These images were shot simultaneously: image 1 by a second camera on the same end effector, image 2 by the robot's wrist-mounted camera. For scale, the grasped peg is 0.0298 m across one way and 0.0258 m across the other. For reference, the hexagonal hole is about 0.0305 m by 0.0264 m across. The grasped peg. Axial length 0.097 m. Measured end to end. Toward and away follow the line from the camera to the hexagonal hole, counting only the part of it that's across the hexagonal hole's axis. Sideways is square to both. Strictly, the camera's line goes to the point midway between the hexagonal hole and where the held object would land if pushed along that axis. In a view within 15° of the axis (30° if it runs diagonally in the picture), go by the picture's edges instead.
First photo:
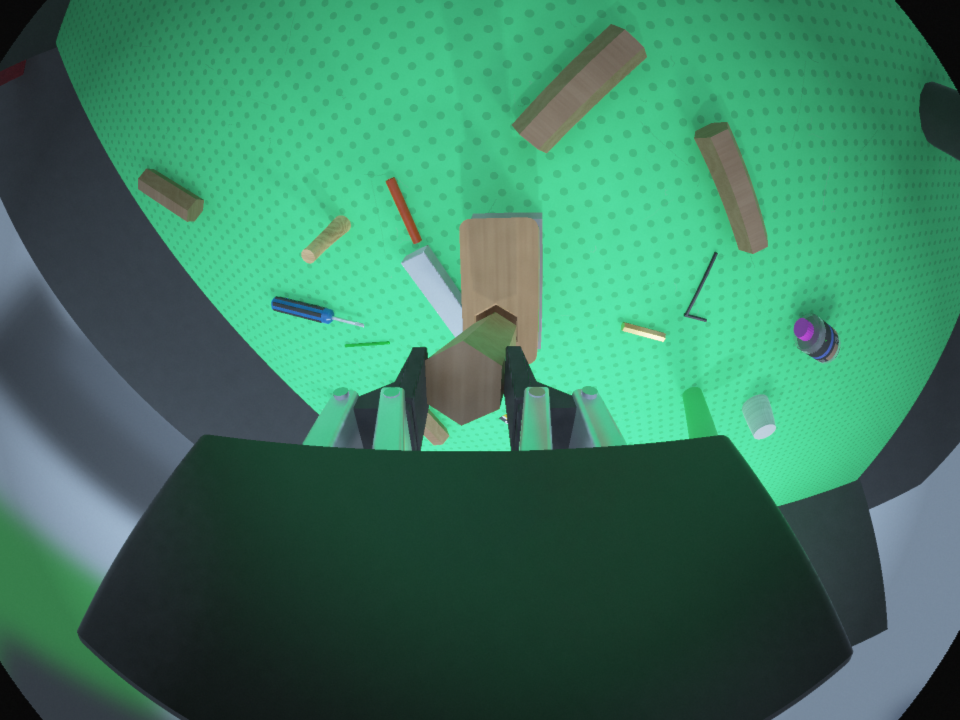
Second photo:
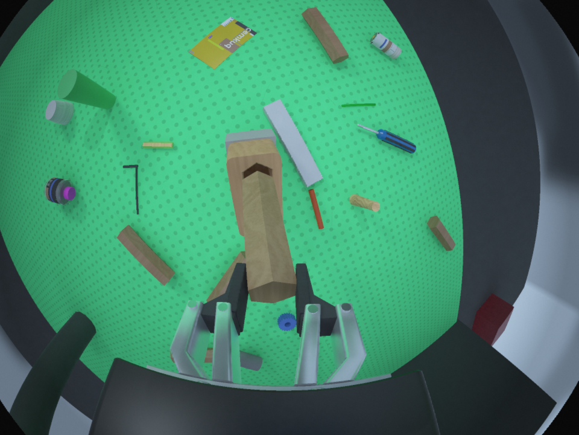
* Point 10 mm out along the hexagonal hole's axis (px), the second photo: (259,183)
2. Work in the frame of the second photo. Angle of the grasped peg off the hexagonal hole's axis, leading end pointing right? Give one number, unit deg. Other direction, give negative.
2
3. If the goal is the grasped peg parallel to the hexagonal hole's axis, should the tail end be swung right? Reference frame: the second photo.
Yes
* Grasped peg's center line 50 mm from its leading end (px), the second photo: (263,229)
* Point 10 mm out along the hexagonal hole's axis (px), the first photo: (493,332)
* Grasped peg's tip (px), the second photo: (258,185)
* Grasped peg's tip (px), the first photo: (494,336)
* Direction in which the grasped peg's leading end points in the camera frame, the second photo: [-0.17, -0.71, 0.69]
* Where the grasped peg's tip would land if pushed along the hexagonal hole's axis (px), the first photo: (498,330)
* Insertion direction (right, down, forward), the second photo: [-0.20, -0.63, 0.75]
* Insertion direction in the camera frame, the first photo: [0.21, -0.33, 0.92]
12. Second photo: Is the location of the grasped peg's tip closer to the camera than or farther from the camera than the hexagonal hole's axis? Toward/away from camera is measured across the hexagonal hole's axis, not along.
Closer
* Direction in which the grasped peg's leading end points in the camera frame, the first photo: [0.18, -0.24, 0.96]
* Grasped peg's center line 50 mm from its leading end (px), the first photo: (482,354)
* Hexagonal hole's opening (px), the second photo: (258,178)
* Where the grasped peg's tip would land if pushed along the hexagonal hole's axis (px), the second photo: (256,177)
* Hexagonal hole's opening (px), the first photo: (496,328)
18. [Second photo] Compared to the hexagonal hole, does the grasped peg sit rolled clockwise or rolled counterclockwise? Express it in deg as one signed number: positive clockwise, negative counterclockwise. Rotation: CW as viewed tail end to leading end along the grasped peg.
2
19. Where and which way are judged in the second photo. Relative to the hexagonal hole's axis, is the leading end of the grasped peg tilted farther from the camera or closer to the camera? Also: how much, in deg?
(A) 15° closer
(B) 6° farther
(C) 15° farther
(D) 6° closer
D
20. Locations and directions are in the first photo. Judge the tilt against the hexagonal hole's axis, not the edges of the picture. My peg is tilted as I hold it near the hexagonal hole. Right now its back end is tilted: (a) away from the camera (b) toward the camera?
b
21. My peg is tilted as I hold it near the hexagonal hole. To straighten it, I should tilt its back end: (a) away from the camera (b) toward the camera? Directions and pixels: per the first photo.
a
